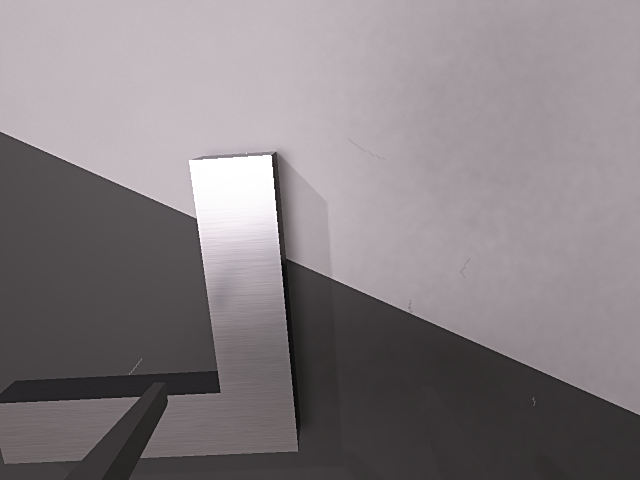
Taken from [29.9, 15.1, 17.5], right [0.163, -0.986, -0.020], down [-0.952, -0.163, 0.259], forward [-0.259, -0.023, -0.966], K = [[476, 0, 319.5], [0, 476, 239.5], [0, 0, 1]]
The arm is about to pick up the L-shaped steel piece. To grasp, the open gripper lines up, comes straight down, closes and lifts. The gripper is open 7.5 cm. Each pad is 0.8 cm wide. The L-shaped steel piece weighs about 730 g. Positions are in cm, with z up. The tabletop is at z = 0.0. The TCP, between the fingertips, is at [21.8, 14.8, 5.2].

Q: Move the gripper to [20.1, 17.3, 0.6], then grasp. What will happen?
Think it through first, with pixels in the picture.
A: Open fingertips: [137, 355] and [326, 357]
Their height above the table: 0.6 cm
Way in: clear.
The fingers overlap it by 1.0 cm from their tips.
Width at the pads: 2.7 cm
Once gripped, the pads press on it head-on.
Weight: about 730 g
Center of mass: [190, 358], 2.6 cm horizontally from the middle of where it's gripped
The pads can hold that.
Answer: It's held firmly, and lifts cleanly.

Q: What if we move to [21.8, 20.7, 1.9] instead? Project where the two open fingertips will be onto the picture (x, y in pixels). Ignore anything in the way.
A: [32, 315] and [240, 317]

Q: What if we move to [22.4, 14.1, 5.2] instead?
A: [190, 379] and [447, 383]

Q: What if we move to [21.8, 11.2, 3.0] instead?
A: [291, 374] and [512, 377]

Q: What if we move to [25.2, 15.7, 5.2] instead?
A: [144, 282] and [414, 285]

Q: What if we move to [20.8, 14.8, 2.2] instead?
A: [191, 370] and [399, 373]
